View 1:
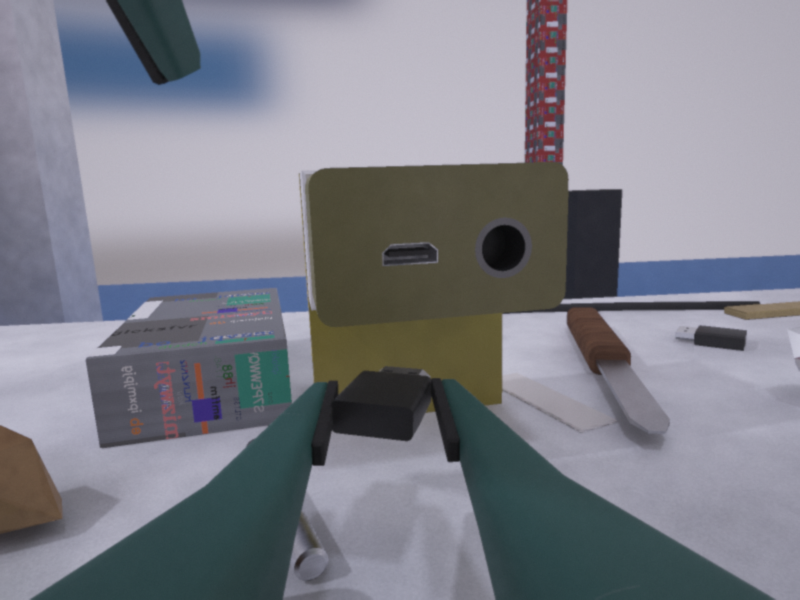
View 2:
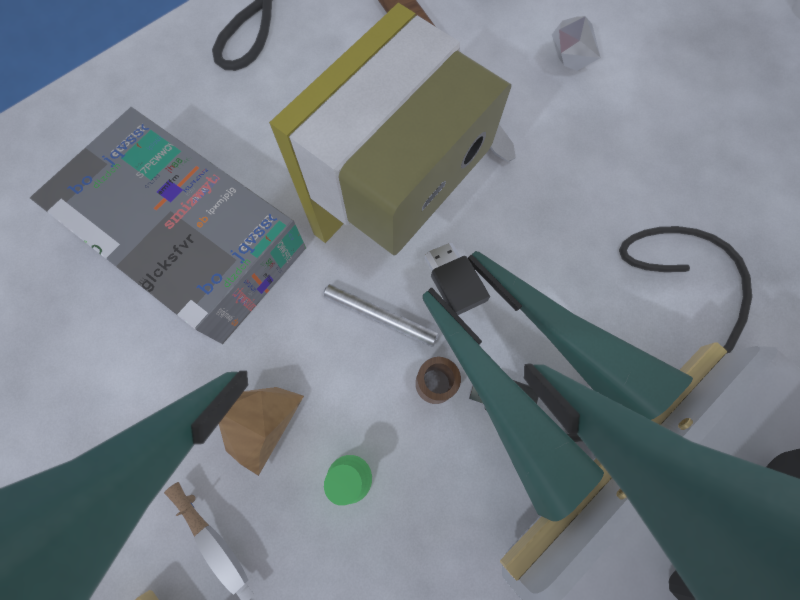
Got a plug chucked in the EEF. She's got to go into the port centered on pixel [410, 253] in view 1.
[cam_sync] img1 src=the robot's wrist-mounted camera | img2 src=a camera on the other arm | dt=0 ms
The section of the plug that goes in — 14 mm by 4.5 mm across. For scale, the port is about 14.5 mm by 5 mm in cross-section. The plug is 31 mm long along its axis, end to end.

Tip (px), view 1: [403, 375]
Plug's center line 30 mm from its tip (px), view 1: [372, 419]
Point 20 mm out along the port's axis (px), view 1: [430, 263]
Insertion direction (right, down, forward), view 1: [-0.21, -0.19, 0.96]
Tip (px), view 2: [438, 249]
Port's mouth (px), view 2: [433, 194]
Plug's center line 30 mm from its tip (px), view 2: [471, 305]
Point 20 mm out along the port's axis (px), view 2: [475, 224]
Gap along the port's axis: 9.6 mm
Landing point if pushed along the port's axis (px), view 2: [421, 236]
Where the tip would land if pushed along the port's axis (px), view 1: [396, 364]

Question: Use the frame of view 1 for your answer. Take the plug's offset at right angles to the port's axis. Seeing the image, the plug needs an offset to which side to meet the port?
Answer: The right

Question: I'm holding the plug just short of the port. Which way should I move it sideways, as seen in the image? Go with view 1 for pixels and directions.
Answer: Right.

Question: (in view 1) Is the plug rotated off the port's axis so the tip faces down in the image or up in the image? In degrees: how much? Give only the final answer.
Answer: Down, 2.2°

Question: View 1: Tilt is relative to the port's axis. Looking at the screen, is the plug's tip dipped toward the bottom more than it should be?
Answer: Yes

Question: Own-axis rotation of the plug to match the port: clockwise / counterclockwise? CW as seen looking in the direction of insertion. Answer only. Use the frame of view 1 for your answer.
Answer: Counterclockwise

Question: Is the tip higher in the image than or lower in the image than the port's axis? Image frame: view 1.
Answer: Lower

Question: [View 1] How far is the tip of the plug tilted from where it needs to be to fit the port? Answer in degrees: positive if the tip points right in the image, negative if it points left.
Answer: +24.7°

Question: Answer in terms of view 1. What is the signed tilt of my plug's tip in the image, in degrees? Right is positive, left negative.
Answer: 24.7°
